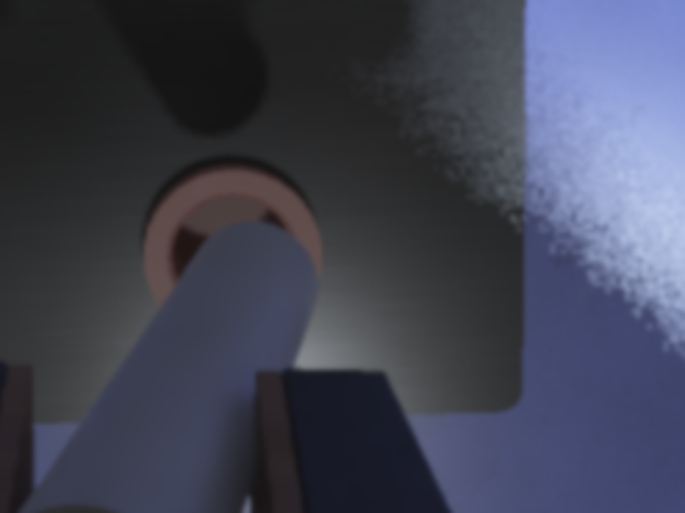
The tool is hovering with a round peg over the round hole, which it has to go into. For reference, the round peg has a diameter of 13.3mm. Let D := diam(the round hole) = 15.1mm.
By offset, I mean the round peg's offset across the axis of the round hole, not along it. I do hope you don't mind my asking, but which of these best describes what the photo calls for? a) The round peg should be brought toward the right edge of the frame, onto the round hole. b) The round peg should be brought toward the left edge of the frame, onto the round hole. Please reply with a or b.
b
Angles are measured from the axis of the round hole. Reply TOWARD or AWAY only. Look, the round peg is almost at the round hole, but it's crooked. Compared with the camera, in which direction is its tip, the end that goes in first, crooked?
AWAY
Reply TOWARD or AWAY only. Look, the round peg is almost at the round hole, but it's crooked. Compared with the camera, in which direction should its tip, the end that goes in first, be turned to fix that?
TOWARD
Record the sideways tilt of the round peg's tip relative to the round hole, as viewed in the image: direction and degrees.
Right, 12°
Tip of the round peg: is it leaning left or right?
Right.
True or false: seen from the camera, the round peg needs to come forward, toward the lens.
False
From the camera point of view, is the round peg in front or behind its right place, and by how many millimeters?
In front, 6 mm
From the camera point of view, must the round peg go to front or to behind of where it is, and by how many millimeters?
To behind, 6 mm
